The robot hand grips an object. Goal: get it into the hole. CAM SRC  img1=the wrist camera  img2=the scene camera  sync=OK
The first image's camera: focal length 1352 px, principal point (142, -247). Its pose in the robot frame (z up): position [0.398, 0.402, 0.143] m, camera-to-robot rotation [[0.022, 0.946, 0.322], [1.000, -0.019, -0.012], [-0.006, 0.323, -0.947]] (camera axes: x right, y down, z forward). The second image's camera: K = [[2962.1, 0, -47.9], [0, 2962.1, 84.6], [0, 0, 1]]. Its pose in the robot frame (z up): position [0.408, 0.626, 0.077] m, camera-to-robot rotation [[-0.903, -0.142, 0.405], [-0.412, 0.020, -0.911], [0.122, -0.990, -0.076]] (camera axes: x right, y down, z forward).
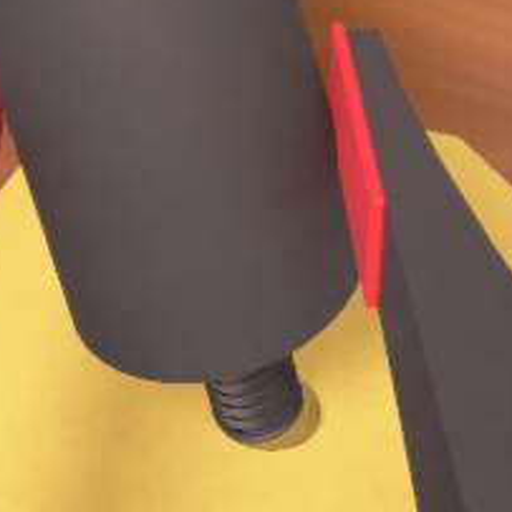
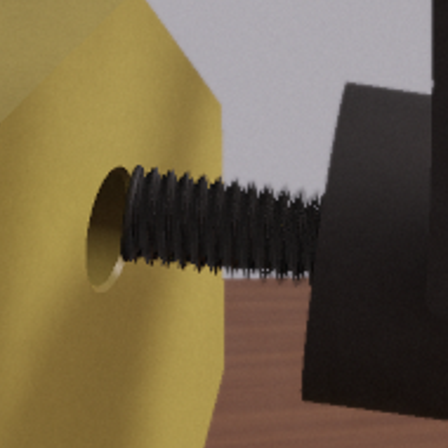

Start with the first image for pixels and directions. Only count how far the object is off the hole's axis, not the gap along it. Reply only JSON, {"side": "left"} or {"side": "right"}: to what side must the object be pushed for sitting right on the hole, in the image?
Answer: {"side": "right"}
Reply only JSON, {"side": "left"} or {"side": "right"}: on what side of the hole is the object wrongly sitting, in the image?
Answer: {"side": "left"}
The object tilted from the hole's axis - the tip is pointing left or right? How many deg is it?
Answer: 14° right
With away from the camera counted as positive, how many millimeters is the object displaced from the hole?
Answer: -2 mm
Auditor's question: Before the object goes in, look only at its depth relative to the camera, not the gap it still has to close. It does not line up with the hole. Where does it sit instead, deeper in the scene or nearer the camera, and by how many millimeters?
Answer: Nearer the camera, 2 mm
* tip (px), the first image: (259, 408)
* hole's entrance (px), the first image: (267, 404)
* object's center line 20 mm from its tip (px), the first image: (202, 218)
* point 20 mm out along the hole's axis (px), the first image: (269, 211)
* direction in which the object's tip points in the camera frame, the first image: [0.26, 0.91, 0.31]
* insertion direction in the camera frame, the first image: [0.02, 0.95, 0.32]
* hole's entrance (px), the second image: (110, 229)
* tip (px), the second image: (128, 212)
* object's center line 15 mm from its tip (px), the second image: (319, 240)
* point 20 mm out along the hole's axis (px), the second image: (354, 272)
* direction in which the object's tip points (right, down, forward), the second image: [-0.98, -0.13, 0.18]
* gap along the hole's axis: 1 mm
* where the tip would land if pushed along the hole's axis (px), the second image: (116, 210)
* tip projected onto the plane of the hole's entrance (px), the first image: (259, 417)
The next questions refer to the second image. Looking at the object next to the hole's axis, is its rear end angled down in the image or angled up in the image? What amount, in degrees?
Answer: 2° up
